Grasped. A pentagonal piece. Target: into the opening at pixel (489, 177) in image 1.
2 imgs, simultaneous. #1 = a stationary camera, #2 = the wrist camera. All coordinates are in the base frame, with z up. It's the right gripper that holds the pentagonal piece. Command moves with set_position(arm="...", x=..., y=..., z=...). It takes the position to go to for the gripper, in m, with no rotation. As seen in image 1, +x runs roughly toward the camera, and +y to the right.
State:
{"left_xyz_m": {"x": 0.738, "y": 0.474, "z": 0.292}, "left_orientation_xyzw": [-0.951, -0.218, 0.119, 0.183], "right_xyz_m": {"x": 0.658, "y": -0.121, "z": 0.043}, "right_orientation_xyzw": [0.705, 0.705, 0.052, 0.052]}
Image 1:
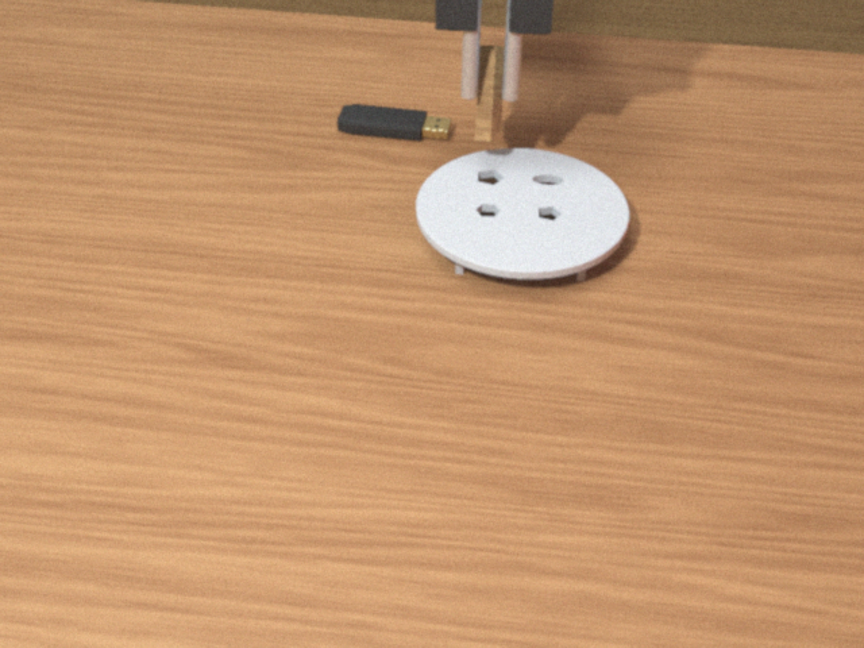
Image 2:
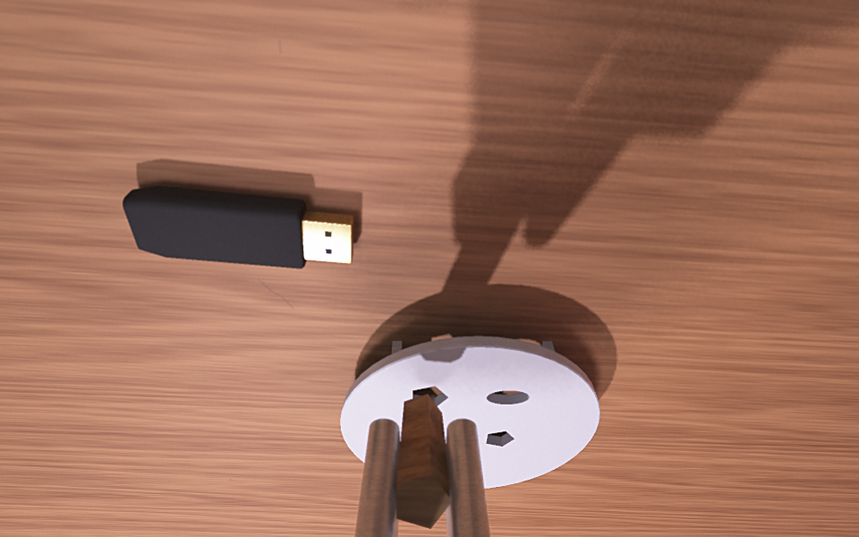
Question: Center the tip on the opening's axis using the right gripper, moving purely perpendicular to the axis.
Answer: set_position(arm="right", x=0.668, y=-0.119, z=0.043)
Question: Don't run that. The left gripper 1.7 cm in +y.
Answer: set_position(arm="left", x=0.738, y=0.491, z=0.292)
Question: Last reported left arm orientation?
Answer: [-0.951, -0.218, 0.119, 0.183]
